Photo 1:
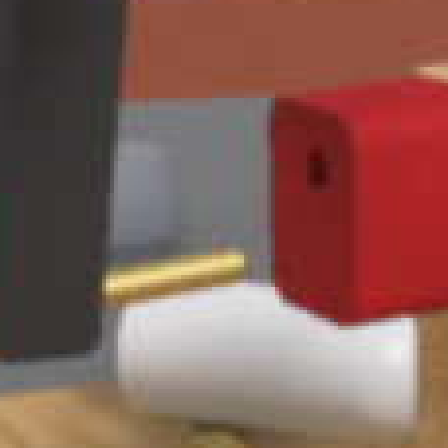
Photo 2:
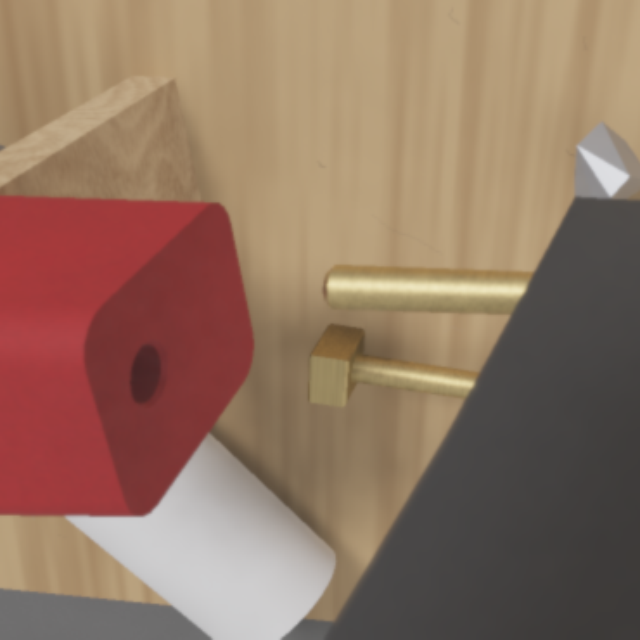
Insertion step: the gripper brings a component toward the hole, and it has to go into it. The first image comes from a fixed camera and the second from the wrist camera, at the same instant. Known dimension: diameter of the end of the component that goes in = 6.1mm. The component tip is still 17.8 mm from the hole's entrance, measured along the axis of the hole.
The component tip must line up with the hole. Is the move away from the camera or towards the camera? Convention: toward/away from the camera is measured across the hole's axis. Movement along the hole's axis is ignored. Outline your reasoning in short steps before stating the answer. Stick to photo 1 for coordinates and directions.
Photo 1: tip at [240, 264], hole at [316, 168]
Photo 2: tip at [328, 286], hole at [149, 373]
Let g be the gap along the axis, d the offset away from photo 1's camera, and s the offset downward in photo 1
s ≈ 14.0 mm
In photo 1 it looks 14.7 mm out along the axis: 0.88 g + 0.48 d - 0.01 s = 14.7
In photo 2 it looks -12.1 mm across the axis (down is positive): 0.61 d - 0.79 s = -12.1
Solving: g = 17.8 mm, d = -1.7 mm
So: away
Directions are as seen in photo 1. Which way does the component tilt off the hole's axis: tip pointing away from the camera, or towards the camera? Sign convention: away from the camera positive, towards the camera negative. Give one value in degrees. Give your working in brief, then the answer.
If it were straight, the component would be seen about 63° from end-on
It's seen about 65° from end-on
Its back end leans 65 - 63 = 2° away from the camera, so its tip points towards the camera
So: -2
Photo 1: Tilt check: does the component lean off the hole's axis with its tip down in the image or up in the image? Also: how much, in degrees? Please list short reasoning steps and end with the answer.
Tip at [240, 264]
20 mm back along its center line: [133, 285]
If it were straight, that would be at [134, 282]
The difference has a component of 2.8 px down in the image
At about 6.08 px/mm, that's 2.8 / 6.08 = 0.5 mm
Its back end leans asin(0.5 / 20) = 1° that way, so its tip points up in the image
So: up, 1°
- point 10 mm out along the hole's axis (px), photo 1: [264, 176]
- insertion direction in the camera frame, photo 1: [0.89, -0.19, 0.41]
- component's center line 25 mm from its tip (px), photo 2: [516, 293]
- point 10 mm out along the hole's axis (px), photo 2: [233, 375]
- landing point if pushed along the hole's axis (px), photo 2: [191, 282]
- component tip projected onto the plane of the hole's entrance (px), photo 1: [332, 249]
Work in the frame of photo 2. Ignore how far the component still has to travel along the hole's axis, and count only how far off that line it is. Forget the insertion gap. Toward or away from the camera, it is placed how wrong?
Too far away from the camera
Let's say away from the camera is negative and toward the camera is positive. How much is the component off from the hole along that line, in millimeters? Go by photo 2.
-7.9 mm
